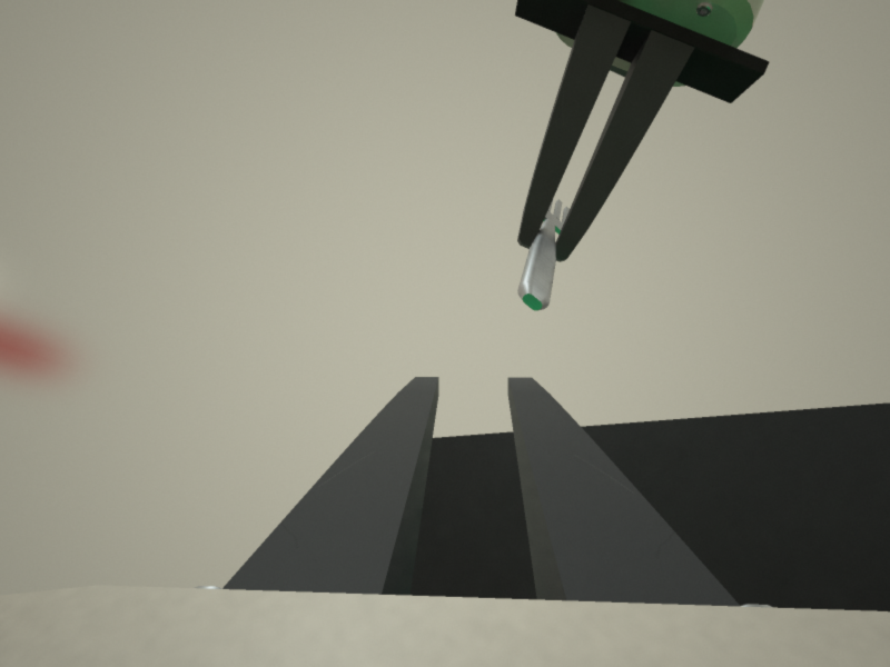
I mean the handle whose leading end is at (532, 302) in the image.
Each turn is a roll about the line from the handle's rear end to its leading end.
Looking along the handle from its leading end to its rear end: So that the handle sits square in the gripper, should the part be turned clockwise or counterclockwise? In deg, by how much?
Counterclockwise, 18.2°
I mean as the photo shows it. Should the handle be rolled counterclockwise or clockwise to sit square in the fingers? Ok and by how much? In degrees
Counterclockwise, 18.2°
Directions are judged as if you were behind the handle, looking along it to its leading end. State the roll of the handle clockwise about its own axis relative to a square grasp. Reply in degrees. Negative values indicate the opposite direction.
-18.2
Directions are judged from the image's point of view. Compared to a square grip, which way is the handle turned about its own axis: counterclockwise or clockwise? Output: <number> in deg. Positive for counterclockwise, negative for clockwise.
-18.2
